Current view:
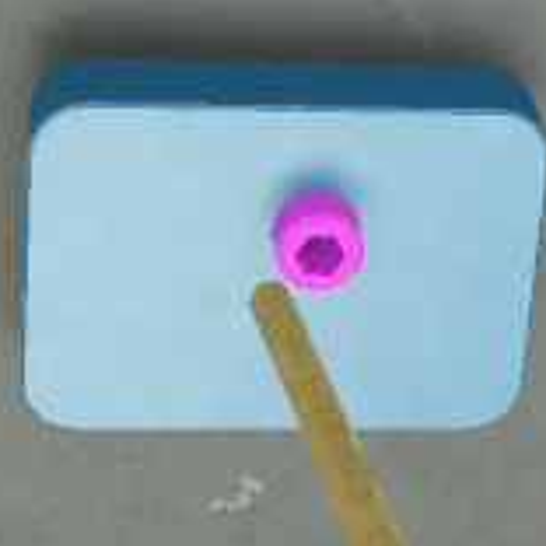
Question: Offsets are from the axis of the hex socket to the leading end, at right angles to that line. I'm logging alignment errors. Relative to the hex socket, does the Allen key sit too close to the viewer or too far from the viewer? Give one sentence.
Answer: It sits too close to the viewer.
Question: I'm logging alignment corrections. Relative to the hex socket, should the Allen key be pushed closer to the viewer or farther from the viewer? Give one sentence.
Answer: It should be pushed farther from the viewer.
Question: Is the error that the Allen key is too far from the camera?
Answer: No
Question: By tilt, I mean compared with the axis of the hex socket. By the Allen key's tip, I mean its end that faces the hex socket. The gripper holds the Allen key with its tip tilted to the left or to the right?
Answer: The tip is tilted to the left.
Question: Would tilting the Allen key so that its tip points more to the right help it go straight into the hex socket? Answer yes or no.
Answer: yes
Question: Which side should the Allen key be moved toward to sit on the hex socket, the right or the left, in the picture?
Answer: right
